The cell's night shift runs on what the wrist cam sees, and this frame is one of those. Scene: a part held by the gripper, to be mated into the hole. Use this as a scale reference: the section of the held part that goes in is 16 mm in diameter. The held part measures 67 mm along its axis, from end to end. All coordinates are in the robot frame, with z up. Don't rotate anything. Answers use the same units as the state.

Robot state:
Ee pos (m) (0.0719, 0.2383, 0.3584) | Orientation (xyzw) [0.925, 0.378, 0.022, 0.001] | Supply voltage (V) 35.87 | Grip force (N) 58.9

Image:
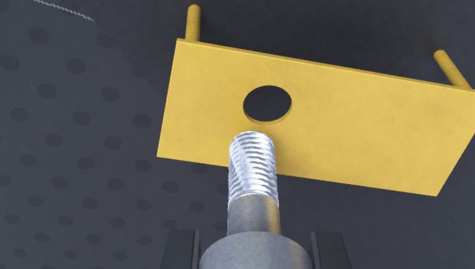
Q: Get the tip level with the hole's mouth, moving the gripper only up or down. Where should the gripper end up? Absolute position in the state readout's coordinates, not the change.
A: (0.0719, 0.2383, 0.3506)
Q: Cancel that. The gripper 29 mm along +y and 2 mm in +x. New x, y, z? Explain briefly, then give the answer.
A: Now at (0.0719, 0.2383, 0.3584)
Move by (0.0020, 0.0290, 0.0000)
x: 0.0719 + 0.0020 = 0.0739
y: 0.2383 + 0.0290 = 0.2673
z: 0.3584 + 0.0000 = 0.3584
Final answer: (0.0739, 0.2673, 0.3584)
